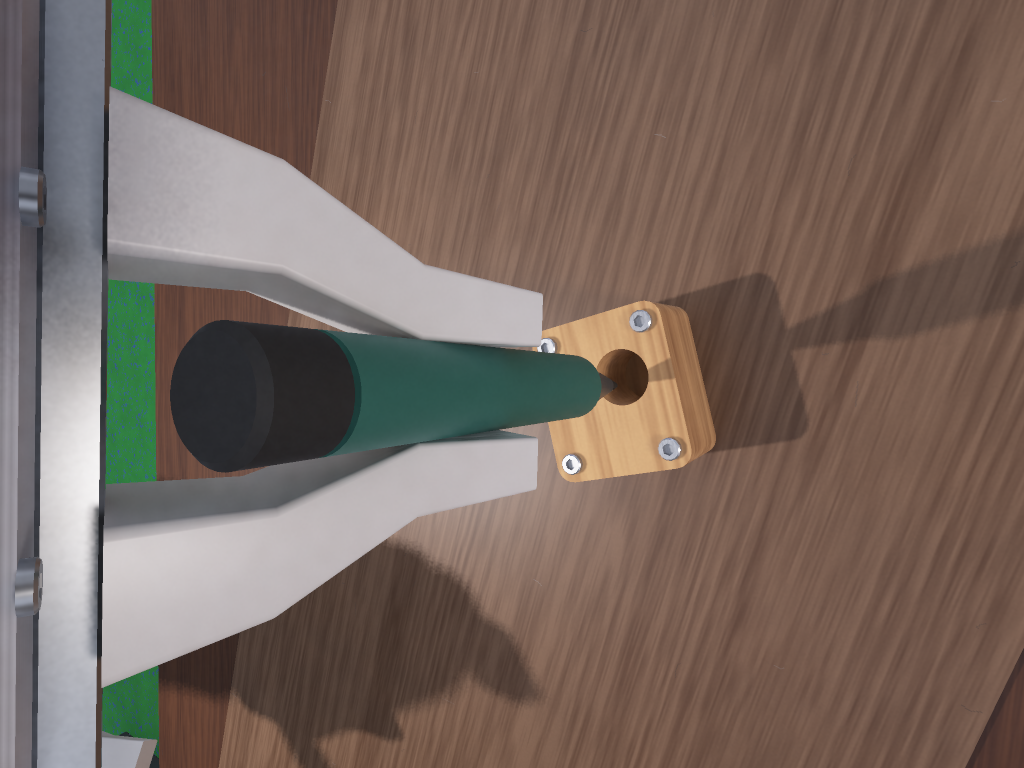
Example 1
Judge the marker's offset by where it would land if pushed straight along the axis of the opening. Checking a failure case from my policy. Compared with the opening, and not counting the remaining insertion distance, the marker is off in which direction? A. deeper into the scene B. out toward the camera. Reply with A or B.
A

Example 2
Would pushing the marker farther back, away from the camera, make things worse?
Yes

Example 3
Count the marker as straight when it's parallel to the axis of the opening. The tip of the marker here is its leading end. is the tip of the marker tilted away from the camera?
yes

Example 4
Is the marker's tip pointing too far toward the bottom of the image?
Yes

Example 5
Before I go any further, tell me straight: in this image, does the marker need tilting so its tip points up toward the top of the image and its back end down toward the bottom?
Yes

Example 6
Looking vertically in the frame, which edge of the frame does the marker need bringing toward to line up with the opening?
The top edge

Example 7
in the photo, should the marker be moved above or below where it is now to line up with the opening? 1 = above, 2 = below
1
